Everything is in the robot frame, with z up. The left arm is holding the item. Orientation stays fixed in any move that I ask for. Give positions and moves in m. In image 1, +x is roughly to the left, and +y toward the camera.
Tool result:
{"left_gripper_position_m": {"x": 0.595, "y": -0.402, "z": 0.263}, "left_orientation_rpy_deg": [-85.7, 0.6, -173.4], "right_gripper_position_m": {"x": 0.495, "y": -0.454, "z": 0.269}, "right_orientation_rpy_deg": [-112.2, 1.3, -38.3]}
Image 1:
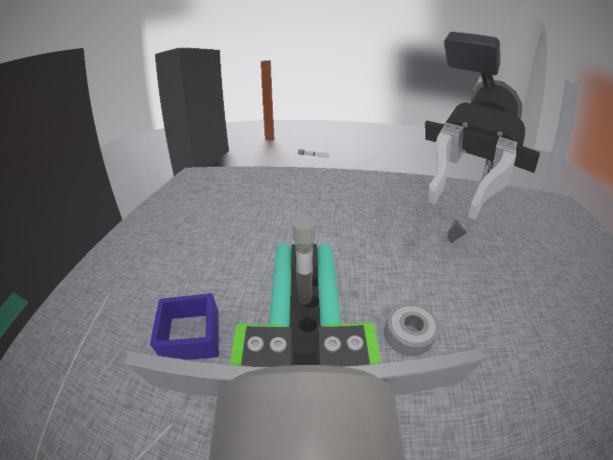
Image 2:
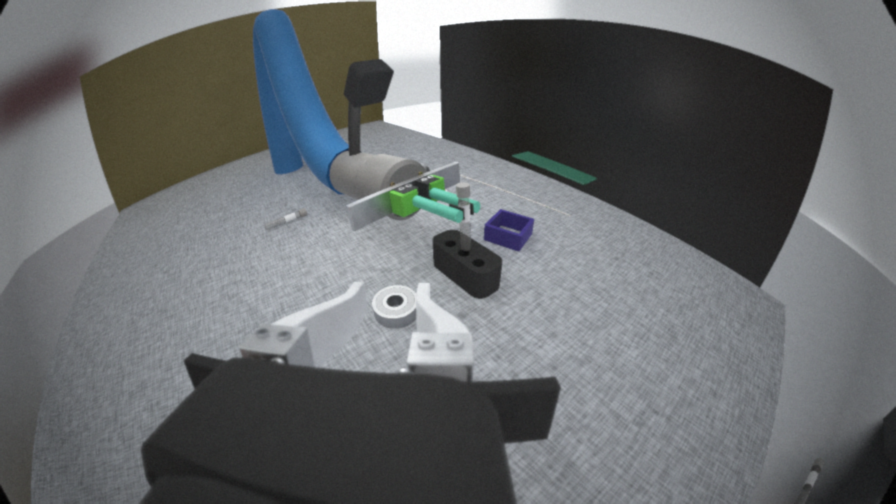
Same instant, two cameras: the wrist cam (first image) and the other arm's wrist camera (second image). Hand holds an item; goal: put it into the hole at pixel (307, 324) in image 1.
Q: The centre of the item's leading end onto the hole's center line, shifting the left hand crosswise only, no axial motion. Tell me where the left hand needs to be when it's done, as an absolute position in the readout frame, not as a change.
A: {"x": 0.591, "y": -0.385, "z": 0.263}

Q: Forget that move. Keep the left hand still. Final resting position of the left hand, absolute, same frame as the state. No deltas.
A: {"x": 0.595, "y": -0.402, "z": 0.263}
